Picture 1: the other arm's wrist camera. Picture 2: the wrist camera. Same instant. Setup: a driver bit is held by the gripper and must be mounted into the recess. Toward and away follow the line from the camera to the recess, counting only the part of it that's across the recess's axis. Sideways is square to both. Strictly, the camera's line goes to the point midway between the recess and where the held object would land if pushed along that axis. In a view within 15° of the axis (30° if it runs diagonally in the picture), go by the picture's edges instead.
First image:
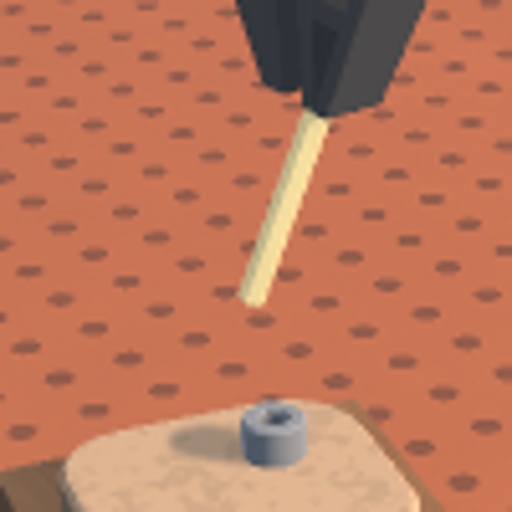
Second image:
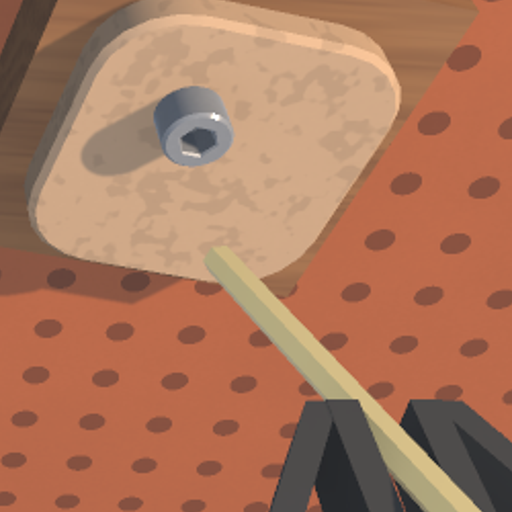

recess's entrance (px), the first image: [273, 416]
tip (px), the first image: [250, 300]
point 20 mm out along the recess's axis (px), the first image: [268, 269]
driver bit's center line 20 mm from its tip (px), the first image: [304, 152]
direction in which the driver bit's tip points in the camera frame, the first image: [-0.35, 0.81, 0.46]
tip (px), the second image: [217, 257]
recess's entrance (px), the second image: [198, 142]
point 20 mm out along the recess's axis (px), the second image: [243, 275]
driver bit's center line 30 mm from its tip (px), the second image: [377, 431]
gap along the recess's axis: 15.9 mm
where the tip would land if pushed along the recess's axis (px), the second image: [184, 154]
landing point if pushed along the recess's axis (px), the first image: [255, 416]
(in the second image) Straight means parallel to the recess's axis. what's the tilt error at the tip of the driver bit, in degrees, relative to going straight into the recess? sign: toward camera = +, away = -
-12.9°
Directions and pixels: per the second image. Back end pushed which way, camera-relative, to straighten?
Away from the camera.
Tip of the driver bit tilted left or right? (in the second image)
Left
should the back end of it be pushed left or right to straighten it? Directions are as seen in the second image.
left
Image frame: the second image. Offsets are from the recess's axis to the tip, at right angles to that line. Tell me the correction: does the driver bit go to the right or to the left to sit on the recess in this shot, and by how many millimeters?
To the right, 1.9 millimeters
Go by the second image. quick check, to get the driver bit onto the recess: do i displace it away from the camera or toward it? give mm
toward the camera, 1.1 mm
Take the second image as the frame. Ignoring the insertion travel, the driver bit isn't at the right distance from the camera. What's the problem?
It's too far from the camera.
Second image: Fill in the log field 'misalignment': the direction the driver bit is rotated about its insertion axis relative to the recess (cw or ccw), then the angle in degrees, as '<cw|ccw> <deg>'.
ccw 13.7
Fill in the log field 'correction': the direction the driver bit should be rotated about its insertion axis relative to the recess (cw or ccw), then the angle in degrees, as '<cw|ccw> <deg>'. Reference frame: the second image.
cw 13.7
